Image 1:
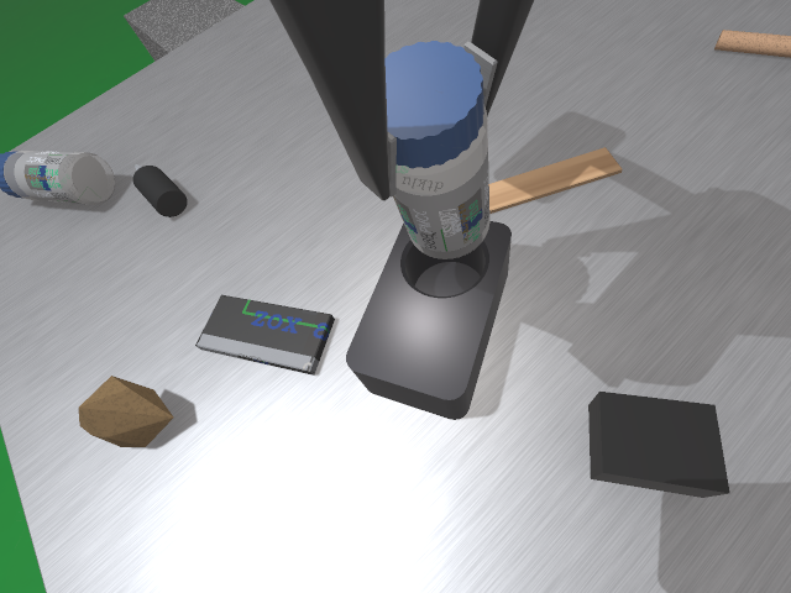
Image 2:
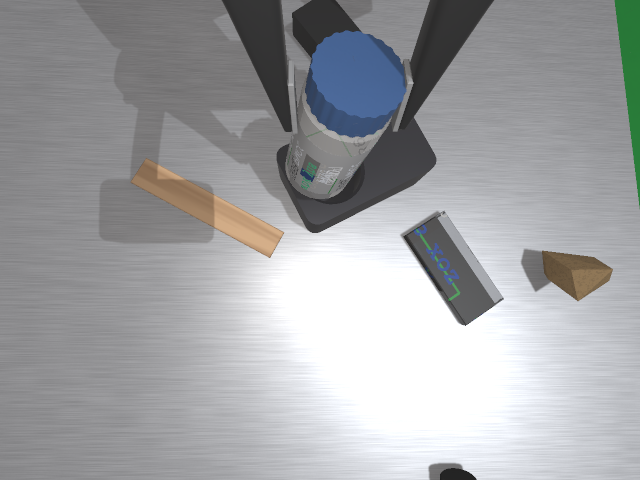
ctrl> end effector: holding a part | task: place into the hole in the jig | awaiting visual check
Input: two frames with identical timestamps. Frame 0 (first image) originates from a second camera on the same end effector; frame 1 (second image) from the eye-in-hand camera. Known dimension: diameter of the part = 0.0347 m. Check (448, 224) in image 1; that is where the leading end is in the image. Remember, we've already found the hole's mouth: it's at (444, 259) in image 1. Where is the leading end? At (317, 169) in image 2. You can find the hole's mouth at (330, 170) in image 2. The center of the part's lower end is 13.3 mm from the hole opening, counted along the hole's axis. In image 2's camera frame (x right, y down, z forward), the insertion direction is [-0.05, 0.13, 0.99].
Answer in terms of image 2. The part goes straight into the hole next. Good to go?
No. Tilt the part's top 7.0° to the left and 7.1° toward the viewer, pivoting on its leading end. Shift the part 7.5 mm to the right and 5.8 mm away from the viewer. Then slide it straight in.
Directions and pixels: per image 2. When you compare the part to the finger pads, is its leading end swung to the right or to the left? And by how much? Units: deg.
left, 10.6°
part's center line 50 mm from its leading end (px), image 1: (432, 147)
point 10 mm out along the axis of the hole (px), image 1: (442, 246)
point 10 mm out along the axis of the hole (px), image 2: (332, 164)
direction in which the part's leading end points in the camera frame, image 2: [-0.20, 0.23, 0.95]
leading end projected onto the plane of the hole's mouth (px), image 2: (316, 177)
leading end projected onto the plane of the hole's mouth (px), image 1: (450, 242)
